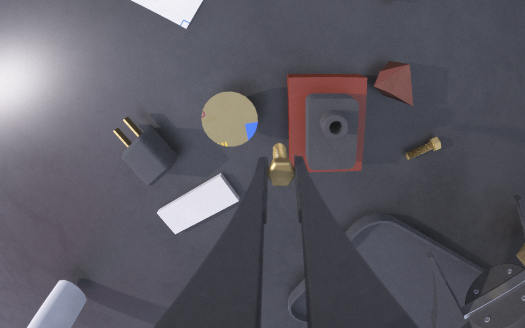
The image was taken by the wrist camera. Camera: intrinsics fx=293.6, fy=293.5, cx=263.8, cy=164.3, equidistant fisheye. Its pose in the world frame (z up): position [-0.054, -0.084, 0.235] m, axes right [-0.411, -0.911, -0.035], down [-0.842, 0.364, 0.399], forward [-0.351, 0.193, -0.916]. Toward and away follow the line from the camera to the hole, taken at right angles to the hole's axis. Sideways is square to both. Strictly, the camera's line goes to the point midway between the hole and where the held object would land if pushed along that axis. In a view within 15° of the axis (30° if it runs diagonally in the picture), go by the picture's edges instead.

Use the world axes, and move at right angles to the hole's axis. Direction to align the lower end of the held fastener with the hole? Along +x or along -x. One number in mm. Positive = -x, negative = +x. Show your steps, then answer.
Move right ≈ 29.8 mm, along [-0.05, -1.00, 0.00]
Move to the far side ≈ 7.1 mm, along [-1.00, 0.05, 0.00]
x: 29.8 × -0.05 + 7.1 × -1.0 = -8.6 mm
So: +8.6
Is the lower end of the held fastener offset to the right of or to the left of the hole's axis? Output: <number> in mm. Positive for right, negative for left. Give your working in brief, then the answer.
Tip at (279, 149), hole at (336, 127)
Gap along the axis ≈ 22.0 mm
Pushed straight in, it lands at (278, 134)
Its miss has a component of 56.4 px left
Scale that way ≈ 1.89 px/mm
Offset = 56.4 / 1.89 = 29.8 mm
So: -29.8
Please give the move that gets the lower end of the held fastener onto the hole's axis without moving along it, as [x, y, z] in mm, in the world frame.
[-8.5, -29.4, 0.0]
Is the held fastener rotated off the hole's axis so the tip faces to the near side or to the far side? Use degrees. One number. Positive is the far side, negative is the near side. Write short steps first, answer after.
Tip at (279, 149)
20 mm back along its center line: (280, 165)
If it were straight, that would be at (280, 166)
The difference has a component of 0.7 px to the near side
At about 2.35 px/mm, that's 0.7 / 2.35 = 0.3 mm
Its back end leans asin(0.3 / 20) = 1° that way, so its tip points to the far side
So: +1
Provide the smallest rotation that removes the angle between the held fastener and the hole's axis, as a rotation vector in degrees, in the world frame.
[-1, -1, 0]
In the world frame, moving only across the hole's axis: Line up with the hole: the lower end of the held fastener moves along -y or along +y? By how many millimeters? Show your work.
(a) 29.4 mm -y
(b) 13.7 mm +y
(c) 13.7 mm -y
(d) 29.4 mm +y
Move right ≈ 29.8 mm, along [-0.05, -1.00, 0.00]
Move to the far side ≈ 7.1 mm, along [-1.00, 0.05, 0.00]
y: 29.8 × -1.0 + 7.1 × 0.05 = -29.4 mm
So: a
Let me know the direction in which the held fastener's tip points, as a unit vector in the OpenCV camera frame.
[0.02, -0.38, 0.93]
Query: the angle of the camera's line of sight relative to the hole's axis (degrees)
20 degrees
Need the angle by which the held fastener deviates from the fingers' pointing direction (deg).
14 degrees
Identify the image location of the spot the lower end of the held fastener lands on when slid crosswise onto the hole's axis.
(345, 141)
